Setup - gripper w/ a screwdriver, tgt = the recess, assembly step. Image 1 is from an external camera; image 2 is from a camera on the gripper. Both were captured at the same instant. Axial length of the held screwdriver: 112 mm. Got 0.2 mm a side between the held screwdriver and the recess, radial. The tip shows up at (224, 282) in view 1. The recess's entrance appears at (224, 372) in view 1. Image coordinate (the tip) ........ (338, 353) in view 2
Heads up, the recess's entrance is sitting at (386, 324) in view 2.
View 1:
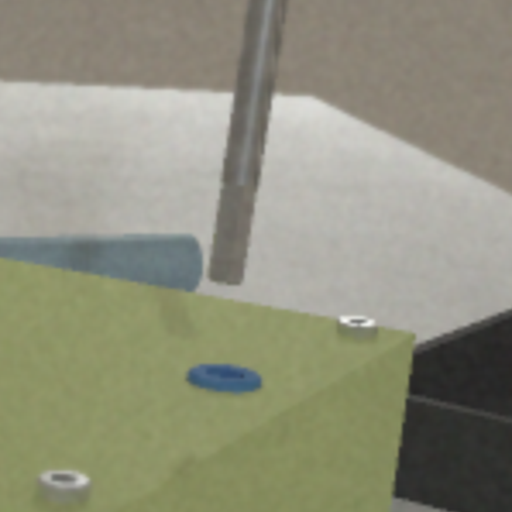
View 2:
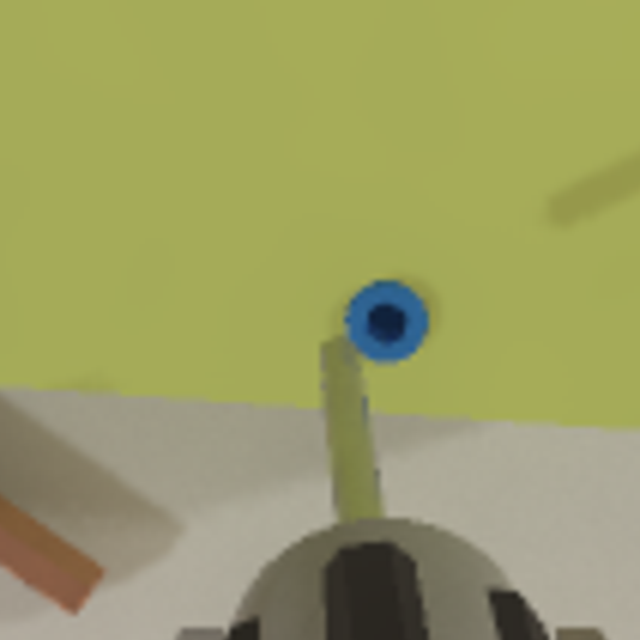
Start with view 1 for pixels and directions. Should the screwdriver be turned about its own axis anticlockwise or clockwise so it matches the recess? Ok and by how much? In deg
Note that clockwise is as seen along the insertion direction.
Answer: Can't tell exactly from this view: probably between 33° clockwise and 3° anticlockwise. A closer look or another angle would help.
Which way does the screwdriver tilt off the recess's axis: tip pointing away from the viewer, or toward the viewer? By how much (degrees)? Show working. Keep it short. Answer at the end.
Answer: If it were straight, the screwdriver would be seen about 78° from end-on
It's seen about 84° from end-on
Its tail end leans 84 - 78 = 6° away from the viewer, so its tip points toward the viewer
Final answer: 6° toward
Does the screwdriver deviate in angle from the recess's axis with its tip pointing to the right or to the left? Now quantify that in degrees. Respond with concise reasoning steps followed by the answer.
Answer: Tip at (224, 282)
20 mm back along its center line: (255, 83)
If it were straight, that would be at (246, 83)
The difference has a component of 8.9 px to the right
At about 10.17 px/mm, that's 8.9 / 10.17 = 0.9 mm
Its tail end leans asin(0.9 / 20) = 3° that way, so its tip points to the left
Final answer: 3° left
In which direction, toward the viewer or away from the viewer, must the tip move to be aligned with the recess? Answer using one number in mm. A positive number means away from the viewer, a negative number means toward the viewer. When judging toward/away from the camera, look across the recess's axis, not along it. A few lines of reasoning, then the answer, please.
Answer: View 1: tip at (224, 282), recess at (224, 372)
View 2: tip at (338, 353), recess at (386, 324)
Let g be the gap along the axis, d the offset away from view 1's camera, and s the offset to the right in view 1
s ≈ -1.1 mm
In view 1 it looks 9.2 mm out along the axis: 0.97 g + 0.25 d = 9.2
In view 2 it looks -3.7 mm across the axis (right is positive): 0.86 d + 0.51 s = -3.7
Solving: g = 10.4 mm, d = -3.6 mm
Final answer: +3.6
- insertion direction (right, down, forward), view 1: [-0.06, 0.94, 0.33]
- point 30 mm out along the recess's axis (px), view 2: (365, 416)
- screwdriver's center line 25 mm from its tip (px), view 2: (349, 438)
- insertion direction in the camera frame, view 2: [0.11, -0.36, 0.92]
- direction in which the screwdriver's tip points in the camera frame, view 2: [0.00, -0.37, 0.93]
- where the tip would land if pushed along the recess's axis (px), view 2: (347, 324)
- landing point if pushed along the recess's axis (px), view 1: (213, 380)
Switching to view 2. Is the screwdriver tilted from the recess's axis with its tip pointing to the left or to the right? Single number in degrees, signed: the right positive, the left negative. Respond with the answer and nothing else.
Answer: -6
